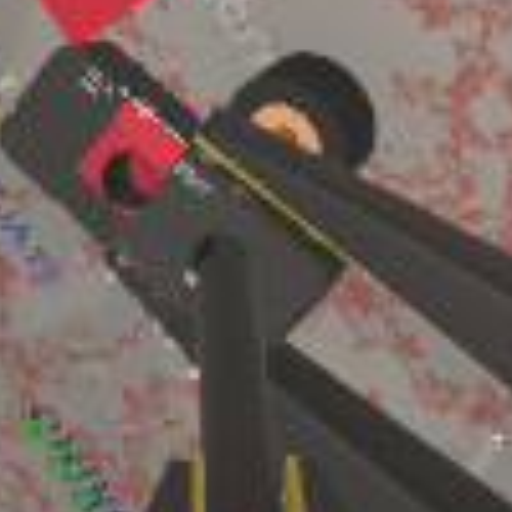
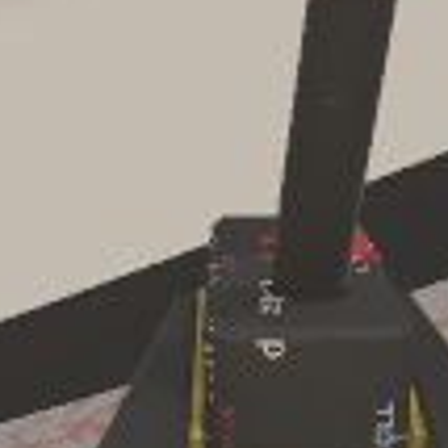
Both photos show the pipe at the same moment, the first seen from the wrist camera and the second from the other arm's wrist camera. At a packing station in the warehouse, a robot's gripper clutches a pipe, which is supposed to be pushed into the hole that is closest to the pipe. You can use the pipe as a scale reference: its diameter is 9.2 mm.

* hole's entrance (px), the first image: (220, 263)
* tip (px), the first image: (225, 277)
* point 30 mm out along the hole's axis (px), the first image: (154, 308)
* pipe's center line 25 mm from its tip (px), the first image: (230, 342)
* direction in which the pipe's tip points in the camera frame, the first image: [-0.01, -0.36, 0.93]
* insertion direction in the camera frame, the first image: [0.32, -0.21, 0.92]
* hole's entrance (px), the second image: (309, 289)
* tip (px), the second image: (307, 277)
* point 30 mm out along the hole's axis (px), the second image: (312, 38)
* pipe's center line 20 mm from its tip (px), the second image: (331, 127)
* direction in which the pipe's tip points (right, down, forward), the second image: [-0.10, 0.87, 0.48]
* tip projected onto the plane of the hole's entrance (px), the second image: (307, 294)
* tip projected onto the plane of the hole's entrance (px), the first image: (229, 274)
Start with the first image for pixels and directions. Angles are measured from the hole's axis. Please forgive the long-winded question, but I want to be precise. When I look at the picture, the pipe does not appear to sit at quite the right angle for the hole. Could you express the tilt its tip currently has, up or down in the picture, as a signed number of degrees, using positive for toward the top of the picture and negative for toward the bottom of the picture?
+8°
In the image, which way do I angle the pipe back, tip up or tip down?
Tip down
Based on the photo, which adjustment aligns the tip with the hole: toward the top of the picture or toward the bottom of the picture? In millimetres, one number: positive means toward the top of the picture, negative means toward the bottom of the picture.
1.7
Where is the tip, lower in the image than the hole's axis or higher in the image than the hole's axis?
lower
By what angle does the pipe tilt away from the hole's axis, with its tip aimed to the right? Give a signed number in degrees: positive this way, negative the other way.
-19
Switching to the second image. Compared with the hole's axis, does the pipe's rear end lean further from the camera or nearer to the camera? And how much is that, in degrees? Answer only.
20° nearer
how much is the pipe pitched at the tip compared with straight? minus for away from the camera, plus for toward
-20°
